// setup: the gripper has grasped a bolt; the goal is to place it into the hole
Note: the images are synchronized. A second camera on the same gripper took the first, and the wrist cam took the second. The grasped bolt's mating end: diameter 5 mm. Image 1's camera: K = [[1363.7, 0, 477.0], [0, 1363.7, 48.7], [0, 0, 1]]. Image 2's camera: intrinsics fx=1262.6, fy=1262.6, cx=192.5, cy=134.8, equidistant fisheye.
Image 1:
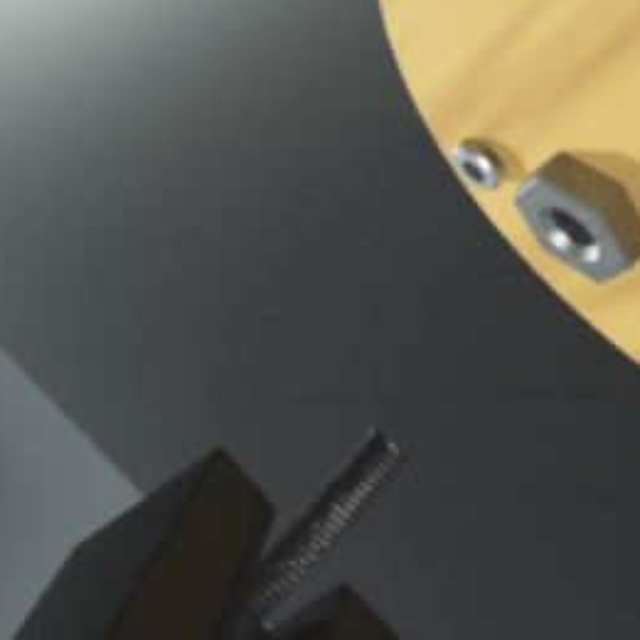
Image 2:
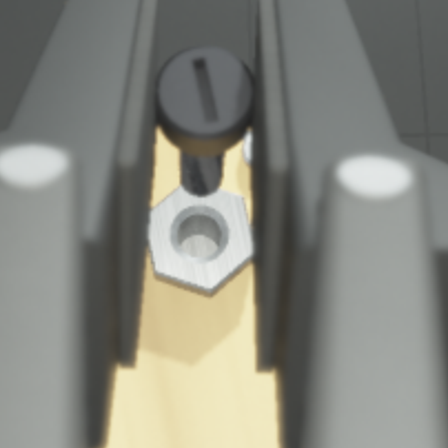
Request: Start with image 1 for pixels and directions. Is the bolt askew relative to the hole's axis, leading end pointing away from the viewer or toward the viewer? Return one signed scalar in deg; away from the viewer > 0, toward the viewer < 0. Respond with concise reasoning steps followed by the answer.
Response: Leading end at (389, 445)
10 mm back along its center line: (317, 526)
If it were straight, that would be at (320, 527)
The difference has a component of 1.1 px away from the viewer
At about 2.1 px/mm, that's 1.1 / 2.1 = 0.5 mm
Its tail end leans asin(0.5 / 10) = 3° that way, so its leading end points toward the viewer
Answer: -3
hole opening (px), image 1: (567, 233)
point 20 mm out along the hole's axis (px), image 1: (451, 370)
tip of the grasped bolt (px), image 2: (201, 176)
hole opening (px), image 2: (199, 234)
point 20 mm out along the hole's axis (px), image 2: (200, 195)
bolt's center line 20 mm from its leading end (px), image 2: (204, 108)
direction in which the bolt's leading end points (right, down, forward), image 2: [-0.01, 0.36, 0.93]
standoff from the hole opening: 29.9 mm
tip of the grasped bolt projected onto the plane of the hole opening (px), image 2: (199, 237)
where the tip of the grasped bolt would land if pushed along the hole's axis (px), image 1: (570, 233)

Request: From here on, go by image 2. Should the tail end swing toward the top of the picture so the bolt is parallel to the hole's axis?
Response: no

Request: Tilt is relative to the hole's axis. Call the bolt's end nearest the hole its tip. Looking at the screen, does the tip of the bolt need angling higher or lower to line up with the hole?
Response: Higher
